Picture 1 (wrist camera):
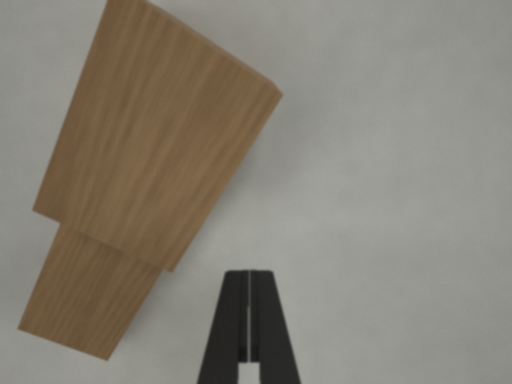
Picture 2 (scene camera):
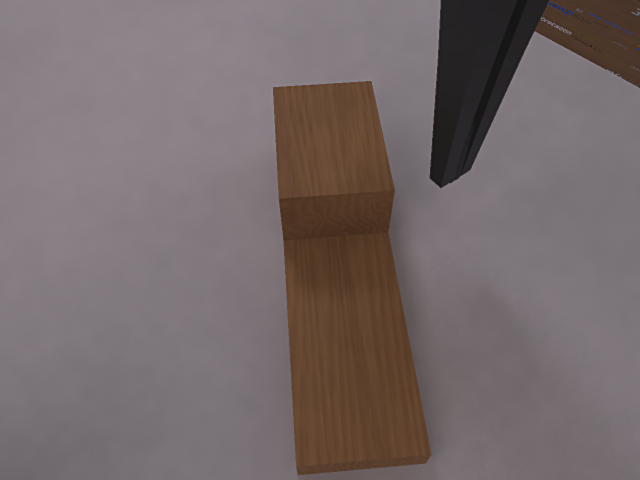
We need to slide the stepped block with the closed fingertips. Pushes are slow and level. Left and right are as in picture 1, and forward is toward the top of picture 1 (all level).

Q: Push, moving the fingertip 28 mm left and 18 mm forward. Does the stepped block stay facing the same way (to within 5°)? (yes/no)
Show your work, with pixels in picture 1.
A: The push goes from (249, 275) to (159, 232).
In picture 1, it goes mostly left.
The center of mass is at (142, 188). Projected to the push's height, it's at (122, 213).
The push's line passes through the center of mass.
Pushing left, through the center of mass, slides it with almost no turn.
Answer: yes

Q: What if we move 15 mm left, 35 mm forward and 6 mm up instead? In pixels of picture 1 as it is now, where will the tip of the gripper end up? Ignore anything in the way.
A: (193, 189)

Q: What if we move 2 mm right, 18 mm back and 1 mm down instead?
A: (254, 314)

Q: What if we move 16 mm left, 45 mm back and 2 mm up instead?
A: (207, 371)

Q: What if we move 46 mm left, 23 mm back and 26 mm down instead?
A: (144, 278)

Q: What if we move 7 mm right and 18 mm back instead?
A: (269, 315)

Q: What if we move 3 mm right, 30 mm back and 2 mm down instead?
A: (258, 334)

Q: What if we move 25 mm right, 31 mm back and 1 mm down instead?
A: (313, 336)
